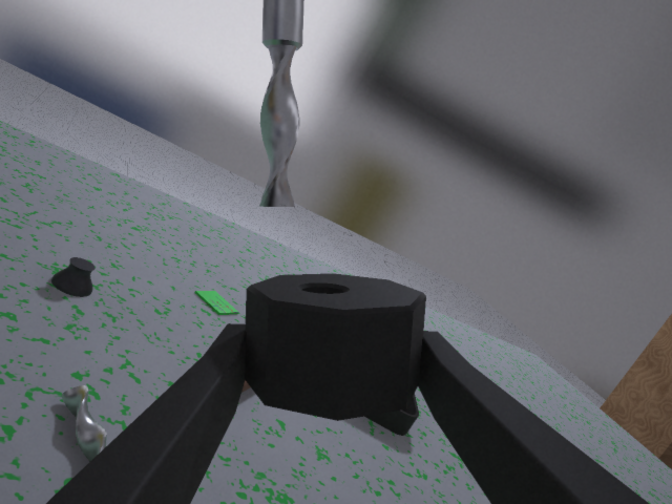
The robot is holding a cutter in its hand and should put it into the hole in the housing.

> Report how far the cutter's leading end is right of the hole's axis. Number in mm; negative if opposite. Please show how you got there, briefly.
Leading end at [277, 206], hole at [323, 288]
Gap along the axis ≈ 21.2 mm
Pushed straight in, it lands at [274, 276]
Its miss has a component of 49.6 px left
Scale that way ≈ 3.46 px/mm
Offset = 49.6 / 3.46 = 14.3 mm
Final answer: -14.3
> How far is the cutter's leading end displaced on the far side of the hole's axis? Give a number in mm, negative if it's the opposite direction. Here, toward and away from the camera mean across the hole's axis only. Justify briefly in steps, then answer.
Leading end at [277, 206], hole at [323, 288]
Gap along the axis ≈ 21.2 mm
Pushed straight in, it lands at [274, 276]
Its miss has a component of 9.5 px farther from the camera
Scale that way ≈ 0.67 px/mm
Offset = 9.5 / 0.67 = 14.2 mm
Final answer: 14.2
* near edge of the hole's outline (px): [324, 292]
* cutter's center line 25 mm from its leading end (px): [280, 119]
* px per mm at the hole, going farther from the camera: 0.8
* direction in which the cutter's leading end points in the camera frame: [-0.05, 0.99, 0.16]
